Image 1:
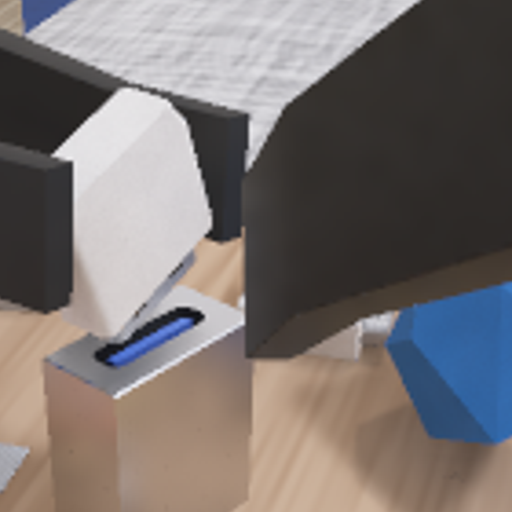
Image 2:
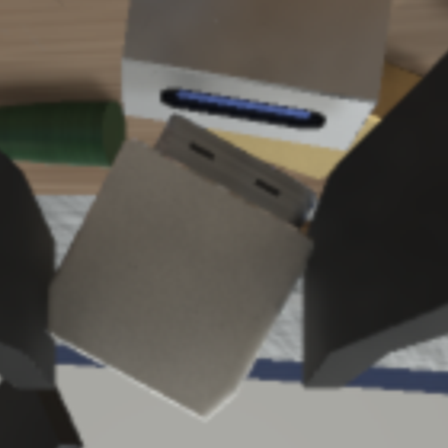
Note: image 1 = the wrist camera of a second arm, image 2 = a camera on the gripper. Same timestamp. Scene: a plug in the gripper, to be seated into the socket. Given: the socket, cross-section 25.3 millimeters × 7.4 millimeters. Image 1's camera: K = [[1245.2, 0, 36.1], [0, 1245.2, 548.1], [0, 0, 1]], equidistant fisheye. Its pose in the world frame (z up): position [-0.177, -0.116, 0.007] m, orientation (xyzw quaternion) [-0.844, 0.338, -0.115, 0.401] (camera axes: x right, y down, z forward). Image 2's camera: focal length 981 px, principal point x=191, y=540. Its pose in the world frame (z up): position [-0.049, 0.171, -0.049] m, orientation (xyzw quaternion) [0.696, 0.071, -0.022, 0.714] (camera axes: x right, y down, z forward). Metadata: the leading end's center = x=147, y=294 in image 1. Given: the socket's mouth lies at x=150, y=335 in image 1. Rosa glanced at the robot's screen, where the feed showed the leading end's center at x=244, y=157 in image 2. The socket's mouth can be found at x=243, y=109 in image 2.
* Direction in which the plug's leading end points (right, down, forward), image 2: [0.48, -0.87, -0.08]
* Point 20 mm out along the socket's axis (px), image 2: x=225, y=242
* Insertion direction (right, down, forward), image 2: [0.13, -0.99, -0.02]
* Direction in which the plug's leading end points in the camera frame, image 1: [0.28, 0.49, 0.82]

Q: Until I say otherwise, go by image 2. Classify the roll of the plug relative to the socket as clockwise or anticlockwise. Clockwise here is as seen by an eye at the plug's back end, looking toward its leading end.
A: Anticlockwise

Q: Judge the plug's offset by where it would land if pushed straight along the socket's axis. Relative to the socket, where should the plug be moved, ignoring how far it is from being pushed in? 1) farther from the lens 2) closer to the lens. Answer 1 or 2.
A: 1

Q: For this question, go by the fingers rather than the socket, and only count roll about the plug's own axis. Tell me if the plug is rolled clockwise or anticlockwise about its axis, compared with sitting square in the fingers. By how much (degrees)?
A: Anticlockwise, 1.3°
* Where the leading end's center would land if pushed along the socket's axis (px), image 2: x=251, y=106
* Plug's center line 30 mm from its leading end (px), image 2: x=148, y=336

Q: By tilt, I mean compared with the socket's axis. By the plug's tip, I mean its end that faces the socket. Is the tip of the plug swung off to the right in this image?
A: Yes.

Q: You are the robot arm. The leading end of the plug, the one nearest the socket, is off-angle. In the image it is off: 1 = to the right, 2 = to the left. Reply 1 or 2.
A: 1
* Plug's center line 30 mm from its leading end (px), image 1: x=106, y=175

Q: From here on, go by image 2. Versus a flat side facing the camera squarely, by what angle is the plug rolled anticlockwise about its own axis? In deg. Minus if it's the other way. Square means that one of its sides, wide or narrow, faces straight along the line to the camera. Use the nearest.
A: 6.7
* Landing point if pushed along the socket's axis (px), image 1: x=148, y=330
